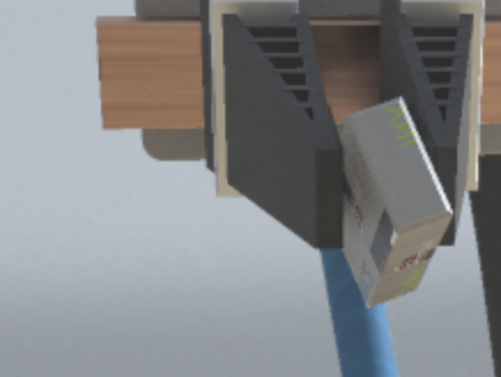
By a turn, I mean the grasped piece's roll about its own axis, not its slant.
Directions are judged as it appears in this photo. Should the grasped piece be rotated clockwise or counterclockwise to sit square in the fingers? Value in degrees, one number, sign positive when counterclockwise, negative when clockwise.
-18.9

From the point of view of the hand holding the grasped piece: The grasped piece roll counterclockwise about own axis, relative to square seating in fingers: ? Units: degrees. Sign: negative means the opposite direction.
-18.9
